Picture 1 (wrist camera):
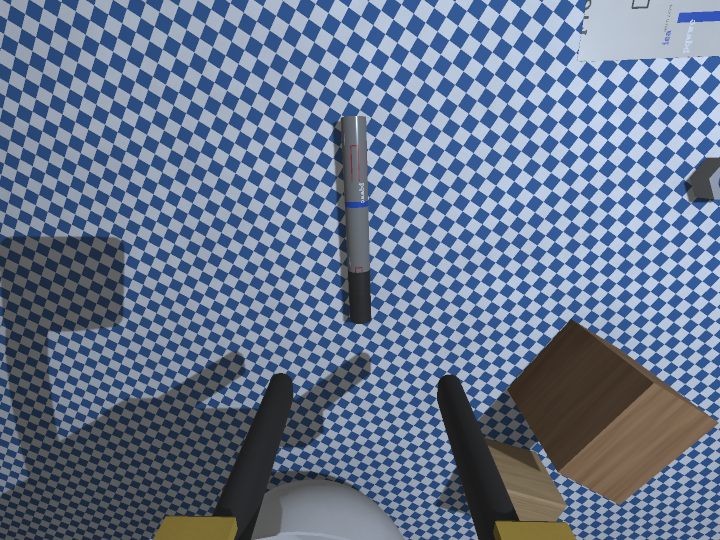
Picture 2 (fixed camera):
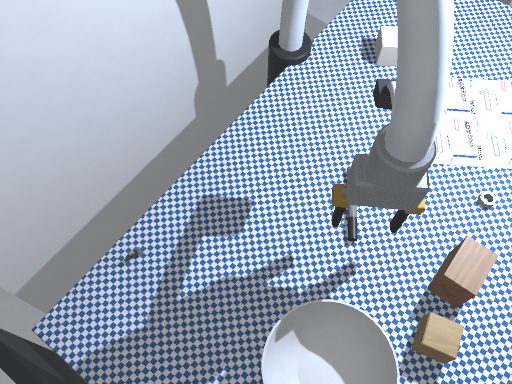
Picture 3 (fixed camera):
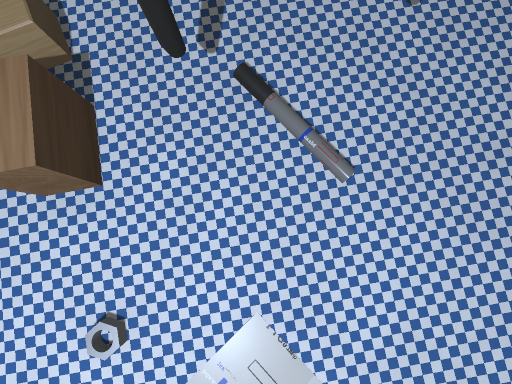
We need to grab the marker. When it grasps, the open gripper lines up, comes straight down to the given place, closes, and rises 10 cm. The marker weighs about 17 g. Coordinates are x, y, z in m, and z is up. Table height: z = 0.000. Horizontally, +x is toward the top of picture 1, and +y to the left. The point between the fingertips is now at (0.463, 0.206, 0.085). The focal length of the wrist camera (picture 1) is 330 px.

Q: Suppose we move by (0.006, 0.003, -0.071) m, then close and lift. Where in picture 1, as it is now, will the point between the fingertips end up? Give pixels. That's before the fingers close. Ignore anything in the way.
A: (361, 319)

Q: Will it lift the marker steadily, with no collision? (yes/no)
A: no

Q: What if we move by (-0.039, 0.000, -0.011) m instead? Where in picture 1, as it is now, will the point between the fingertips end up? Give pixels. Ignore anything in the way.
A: (364, 431)

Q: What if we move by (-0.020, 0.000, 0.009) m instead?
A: (364, 431)
